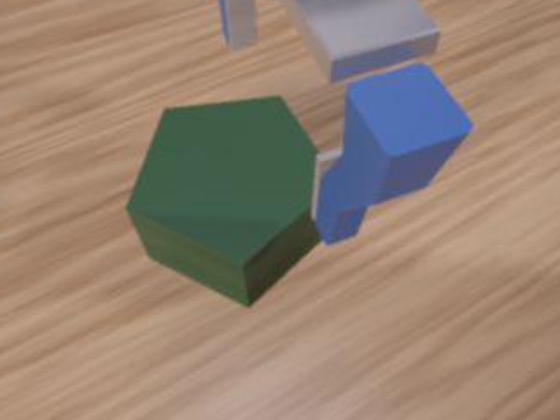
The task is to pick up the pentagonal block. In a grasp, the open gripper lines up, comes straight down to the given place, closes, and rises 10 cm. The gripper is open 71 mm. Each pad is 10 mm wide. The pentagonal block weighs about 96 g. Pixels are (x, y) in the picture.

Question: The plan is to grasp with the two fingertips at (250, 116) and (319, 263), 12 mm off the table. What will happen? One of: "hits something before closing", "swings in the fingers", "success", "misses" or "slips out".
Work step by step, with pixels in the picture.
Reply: Way in: clear.
The fingers overlap it by 24 mm from their tips.
Width at the pads: 51 mm
Once gripped, the pads press on it about 20° from head-on.
Weight: about 96 g
Center of mass: (234, 195), 19 mm horizontally from the middle of where it's gripped
The pads can hold that.
Answer: success
